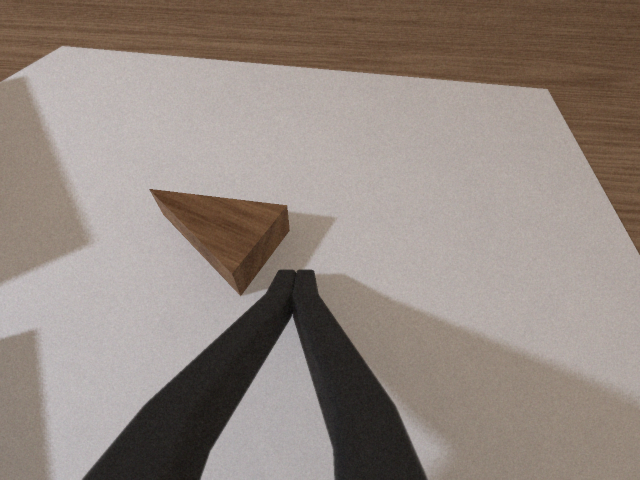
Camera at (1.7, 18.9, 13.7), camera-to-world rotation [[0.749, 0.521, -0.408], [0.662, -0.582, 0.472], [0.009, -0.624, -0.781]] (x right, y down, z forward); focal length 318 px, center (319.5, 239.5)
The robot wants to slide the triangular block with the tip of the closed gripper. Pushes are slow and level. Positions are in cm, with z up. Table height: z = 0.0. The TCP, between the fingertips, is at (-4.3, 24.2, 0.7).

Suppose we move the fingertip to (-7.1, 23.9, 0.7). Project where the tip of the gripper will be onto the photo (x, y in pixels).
(253, 252)

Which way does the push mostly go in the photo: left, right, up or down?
left

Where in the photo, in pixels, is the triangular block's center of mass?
(225, 232)

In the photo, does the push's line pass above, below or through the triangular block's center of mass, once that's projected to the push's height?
Through it

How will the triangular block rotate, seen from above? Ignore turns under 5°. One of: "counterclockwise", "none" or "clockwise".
none
